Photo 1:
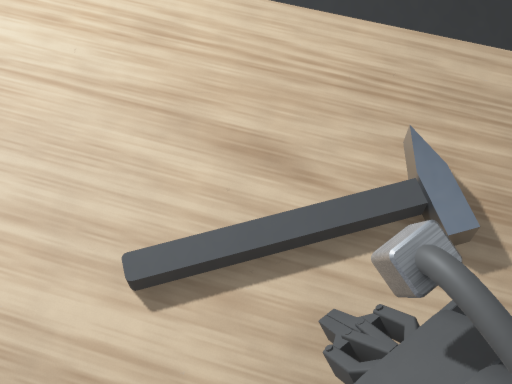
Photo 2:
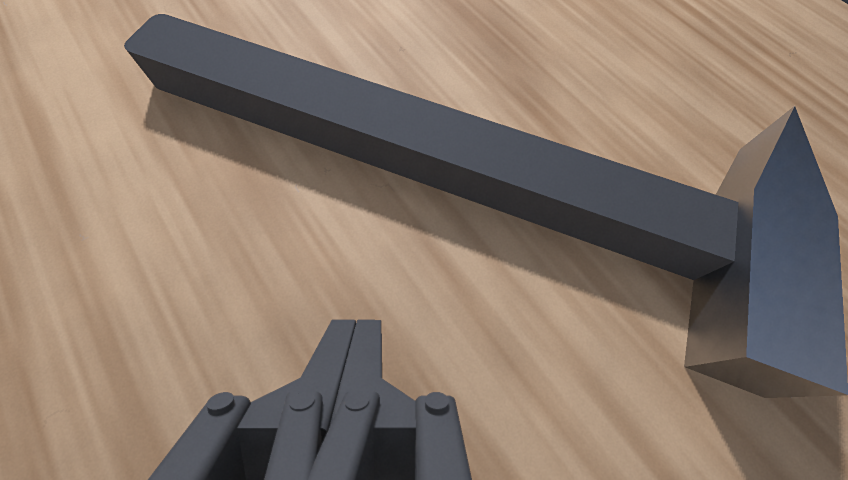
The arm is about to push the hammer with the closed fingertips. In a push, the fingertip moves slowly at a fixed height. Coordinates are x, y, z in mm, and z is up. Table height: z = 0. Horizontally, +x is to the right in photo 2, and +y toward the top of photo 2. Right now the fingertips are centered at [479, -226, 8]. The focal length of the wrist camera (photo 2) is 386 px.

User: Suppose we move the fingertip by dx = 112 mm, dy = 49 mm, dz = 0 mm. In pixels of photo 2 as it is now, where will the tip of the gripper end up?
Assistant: [697, 200]

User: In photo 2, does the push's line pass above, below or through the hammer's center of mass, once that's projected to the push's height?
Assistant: Above it

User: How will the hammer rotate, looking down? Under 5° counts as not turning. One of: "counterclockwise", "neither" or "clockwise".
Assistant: clockwise
